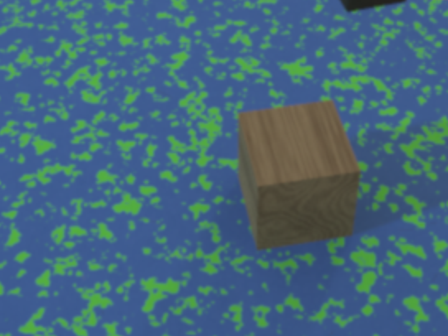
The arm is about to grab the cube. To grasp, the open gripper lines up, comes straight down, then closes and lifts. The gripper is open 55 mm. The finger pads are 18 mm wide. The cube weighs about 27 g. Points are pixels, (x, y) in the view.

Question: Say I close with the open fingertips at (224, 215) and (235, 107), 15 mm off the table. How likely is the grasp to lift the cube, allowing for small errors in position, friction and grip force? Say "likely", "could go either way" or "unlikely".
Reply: unlikely
